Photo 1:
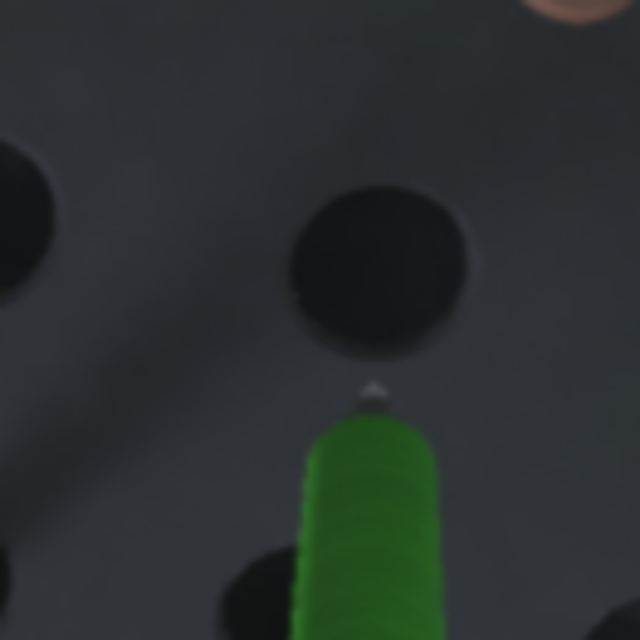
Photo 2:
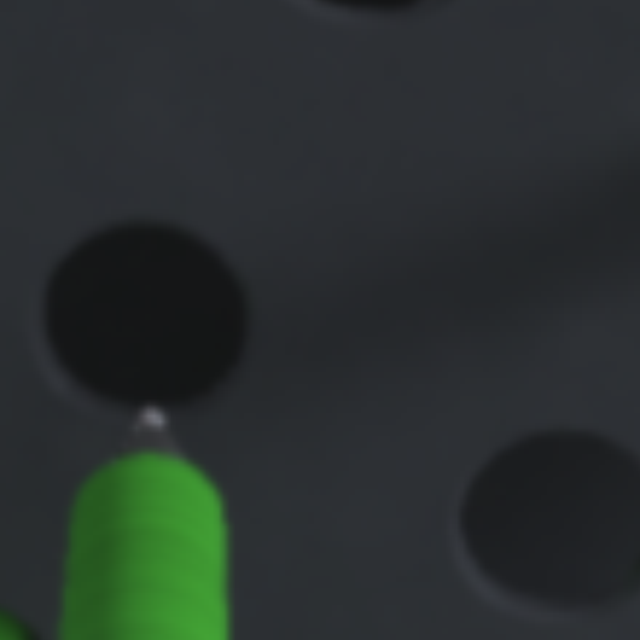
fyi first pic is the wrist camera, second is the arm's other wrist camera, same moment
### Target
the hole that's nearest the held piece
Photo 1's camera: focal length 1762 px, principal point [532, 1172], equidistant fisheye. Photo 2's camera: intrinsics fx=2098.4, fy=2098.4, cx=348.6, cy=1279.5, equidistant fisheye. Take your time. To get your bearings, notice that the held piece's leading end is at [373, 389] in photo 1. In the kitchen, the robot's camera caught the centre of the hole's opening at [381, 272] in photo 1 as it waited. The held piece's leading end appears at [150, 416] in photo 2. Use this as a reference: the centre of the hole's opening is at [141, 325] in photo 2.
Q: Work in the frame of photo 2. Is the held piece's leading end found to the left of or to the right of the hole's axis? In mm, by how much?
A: 2.5 mm right
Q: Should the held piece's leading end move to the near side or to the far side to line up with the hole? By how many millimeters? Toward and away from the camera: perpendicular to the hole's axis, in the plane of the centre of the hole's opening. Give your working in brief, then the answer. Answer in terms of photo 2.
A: Photo 2: leading end at [150, 416], hole at [141, 325]
Photo 1: leading end at [373, 389], hole at [381, 272]
Let g be the gap along the axis, d the offset away from photo 2's camera, and s the offset to the right in photo 2
s ≈ 2.5 mm
In photo 2 it looks 5.7 mm out along the axis: 0.36 g + 0.93 d - 0.02 s = 5.7
In photo 1 it looks 8.9 mm out along the axis: 0.34 g - 0.9 d - 0.29 s = 8.9
Solving: g = 22.1 mm, d = -2.4 mm
Answer: 2.4 mm to the far side
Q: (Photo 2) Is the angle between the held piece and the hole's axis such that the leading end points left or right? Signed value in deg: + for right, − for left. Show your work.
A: Leading end at [150, 416]
20 mm back along its center line: [146, 553]
If it were straight, that would be at [113, 545]
The difference has a component of 33.5 px right
At about 16.9 px/mm, that's 33.5 / 16.9 = 2.0 mm
Its tail end leans asin(2.0 / 20) = 6° that way, so its leading end points left
Answer: -6
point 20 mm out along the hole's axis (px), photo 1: [404, 351]
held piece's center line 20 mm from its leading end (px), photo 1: [371, 498]
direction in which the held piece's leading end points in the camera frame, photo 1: [-0.07, -0.74, 0.67]
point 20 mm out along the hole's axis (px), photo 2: [108, 425]
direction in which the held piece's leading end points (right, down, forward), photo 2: [-0.07, -0.74, 0.67]
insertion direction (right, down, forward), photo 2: [0.03, -0.72, 0.69]
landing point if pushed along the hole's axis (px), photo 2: [182, 306]
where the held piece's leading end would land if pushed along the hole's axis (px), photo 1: [351, 297]
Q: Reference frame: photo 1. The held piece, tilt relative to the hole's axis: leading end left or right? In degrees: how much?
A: 5 degrees right
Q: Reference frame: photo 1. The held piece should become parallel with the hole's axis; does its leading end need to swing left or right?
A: left
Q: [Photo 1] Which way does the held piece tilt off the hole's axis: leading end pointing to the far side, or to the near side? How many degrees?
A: 2 degrees to the far side
